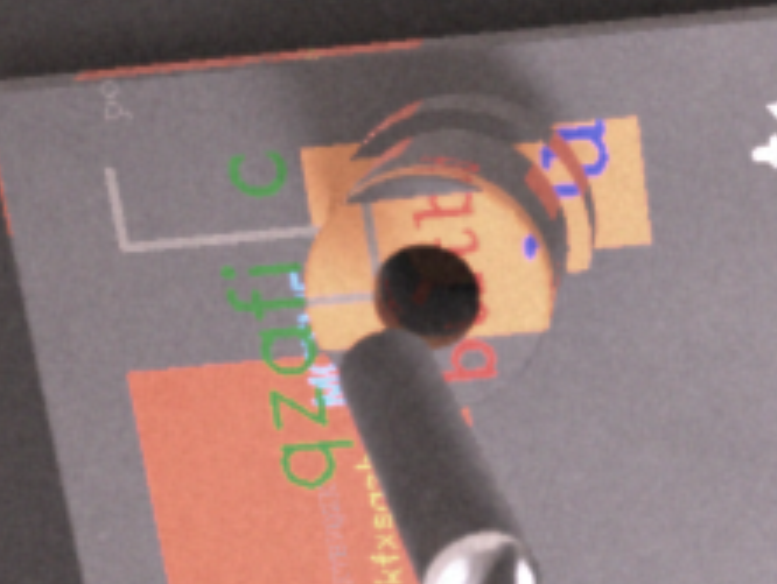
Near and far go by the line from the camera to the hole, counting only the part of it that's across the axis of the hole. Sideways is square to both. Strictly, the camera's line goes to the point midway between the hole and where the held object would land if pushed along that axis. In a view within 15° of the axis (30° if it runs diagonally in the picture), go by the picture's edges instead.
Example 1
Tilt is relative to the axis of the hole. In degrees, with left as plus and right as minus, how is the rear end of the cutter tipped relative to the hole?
-21°
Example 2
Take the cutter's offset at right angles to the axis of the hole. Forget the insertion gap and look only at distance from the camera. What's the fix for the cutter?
Move it toward the camera.
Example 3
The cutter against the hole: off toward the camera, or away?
away
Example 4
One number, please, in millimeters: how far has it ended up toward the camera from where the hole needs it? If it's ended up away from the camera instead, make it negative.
-3 mm
